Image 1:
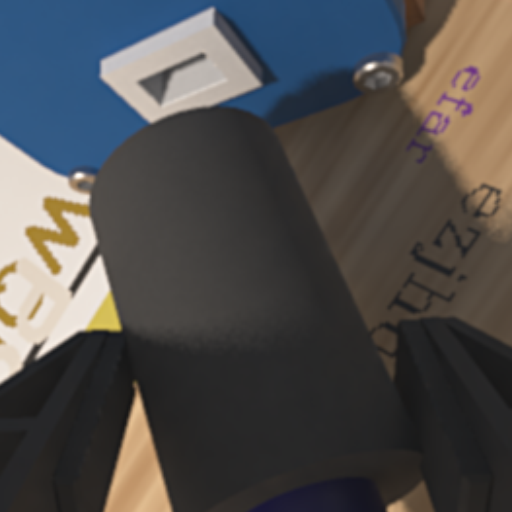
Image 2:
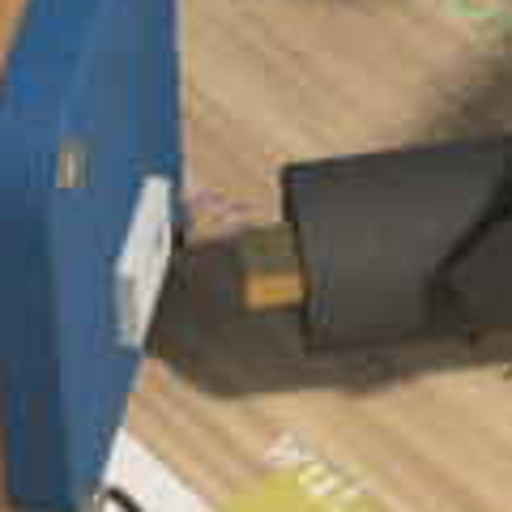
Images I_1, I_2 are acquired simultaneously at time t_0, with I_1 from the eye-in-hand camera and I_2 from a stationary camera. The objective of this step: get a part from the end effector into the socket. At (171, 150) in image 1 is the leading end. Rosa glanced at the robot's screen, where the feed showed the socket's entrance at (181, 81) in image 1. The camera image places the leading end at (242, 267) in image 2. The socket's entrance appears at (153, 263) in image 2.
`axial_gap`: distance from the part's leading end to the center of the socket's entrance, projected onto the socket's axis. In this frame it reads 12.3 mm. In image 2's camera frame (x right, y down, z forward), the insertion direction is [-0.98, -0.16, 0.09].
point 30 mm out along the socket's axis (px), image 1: (174, 274)
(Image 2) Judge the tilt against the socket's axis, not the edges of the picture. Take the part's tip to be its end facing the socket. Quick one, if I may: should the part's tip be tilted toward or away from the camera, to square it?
Away
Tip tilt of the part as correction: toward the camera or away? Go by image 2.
As correction, the tip should be tilted 14° away from the camera.
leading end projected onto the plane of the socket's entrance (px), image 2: (153, 254)
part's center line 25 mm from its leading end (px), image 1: (224, 294)
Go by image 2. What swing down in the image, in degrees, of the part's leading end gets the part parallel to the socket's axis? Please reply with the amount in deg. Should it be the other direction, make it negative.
-16
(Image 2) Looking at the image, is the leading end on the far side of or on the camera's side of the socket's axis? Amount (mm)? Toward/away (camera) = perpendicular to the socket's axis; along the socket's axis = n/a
camera's side, 1.3 mm
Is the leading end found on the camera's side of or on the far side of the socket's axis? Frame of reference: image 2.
camera's side
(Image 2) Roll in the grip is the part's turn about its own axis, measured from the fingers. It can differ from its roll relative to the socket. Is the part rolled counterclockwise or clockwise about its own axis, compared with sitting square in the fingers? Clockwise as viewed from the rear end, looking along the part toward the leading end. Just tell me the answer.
counterclockwise
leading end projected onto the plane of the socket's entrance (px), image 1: (174, 73)
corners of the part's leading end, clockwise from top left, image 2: (236, 230), (247, 280), (248, 305), (238, 255)
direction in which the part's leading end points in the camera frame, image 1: [-0.24, -0.85, 0.47]
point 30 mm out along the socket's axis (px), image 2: (371, 297)
